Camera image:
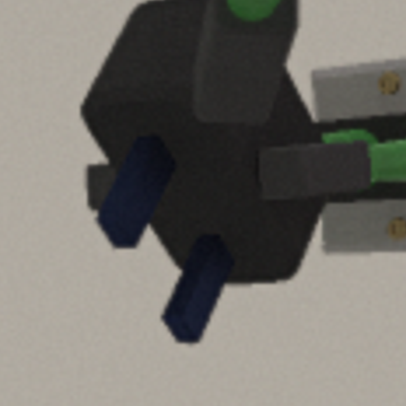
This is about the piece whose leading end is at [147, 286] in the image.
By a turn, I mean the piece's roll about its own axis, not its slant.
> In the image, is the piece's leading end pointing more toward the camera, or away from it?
Toward
